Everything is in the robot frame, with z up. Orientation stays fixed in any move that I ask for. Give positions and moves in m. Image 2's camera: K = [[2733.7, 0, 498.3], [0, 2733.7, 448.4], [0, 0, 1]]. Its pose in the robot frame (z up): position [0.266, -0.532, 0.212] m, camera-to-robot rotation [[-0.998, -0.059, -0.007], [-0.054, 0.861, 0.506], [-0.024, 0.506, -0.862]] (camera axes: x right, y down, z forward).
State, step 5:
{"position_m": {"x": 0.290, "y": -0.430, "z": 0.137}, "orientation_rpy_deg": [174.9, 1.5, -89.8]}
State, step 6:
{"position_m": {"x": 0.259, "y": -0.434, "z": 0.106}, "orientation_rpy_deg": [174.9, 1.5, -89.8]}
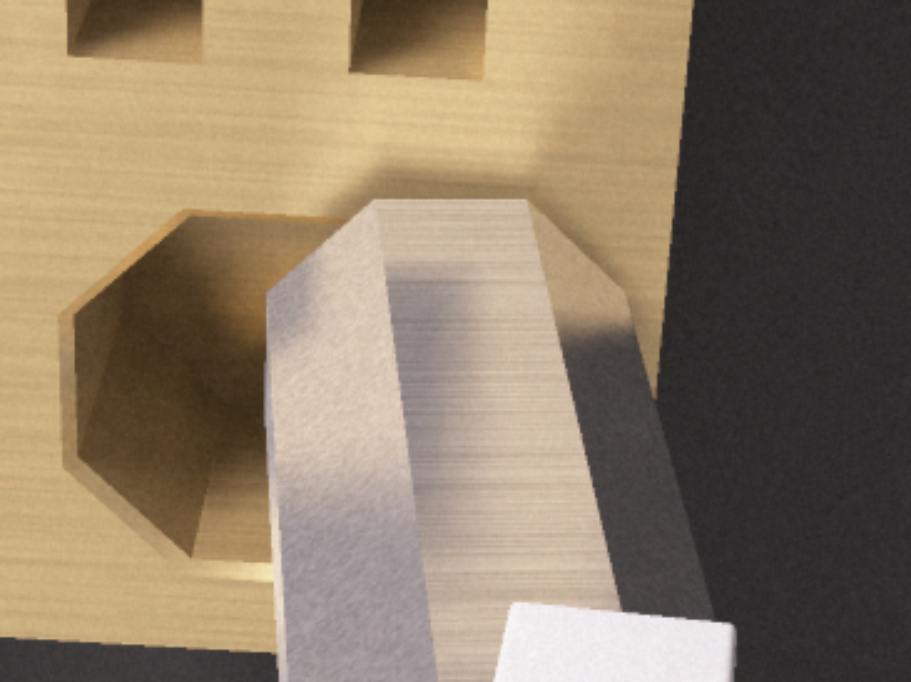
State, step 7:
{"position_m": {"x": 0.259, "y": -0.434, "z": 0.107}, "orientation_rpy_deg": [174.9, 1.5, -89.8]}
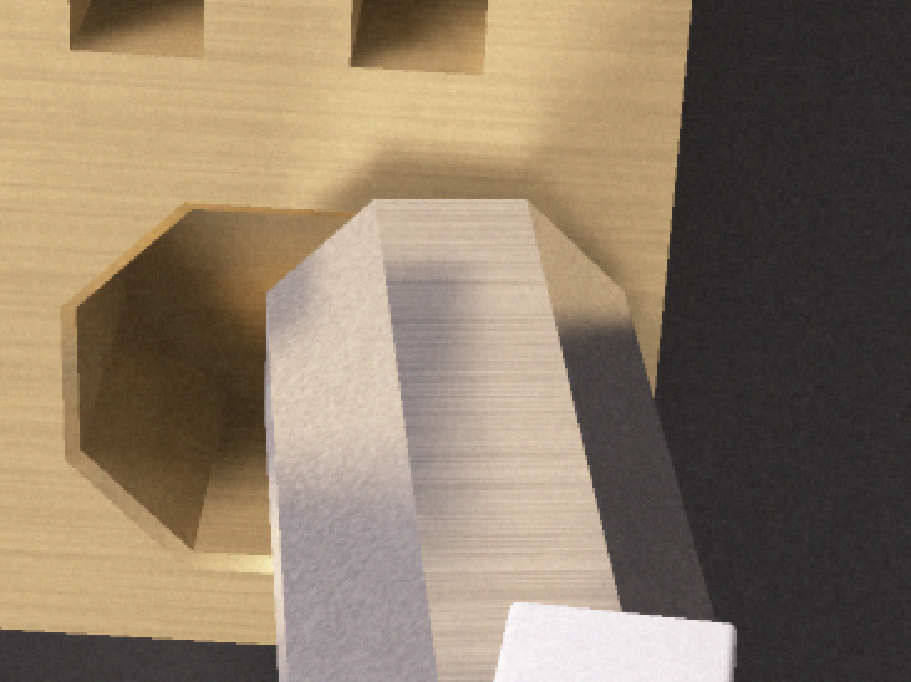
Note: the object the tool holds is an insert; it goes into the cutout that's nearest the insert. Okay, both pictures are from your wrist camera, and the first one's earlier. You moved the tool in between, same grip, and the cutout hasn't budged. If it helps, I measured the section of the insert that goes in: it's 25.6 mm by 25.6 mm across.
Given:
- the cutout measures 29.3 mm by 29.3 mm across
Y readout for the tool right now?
-0.434 m
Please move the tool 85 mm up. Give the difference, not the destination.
{"x": 0.000, "y": 0.000, "z": 0.085}
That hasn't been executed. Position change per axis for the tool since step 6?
{"x": 0.000, "y": 0.000, "z": 0.001}
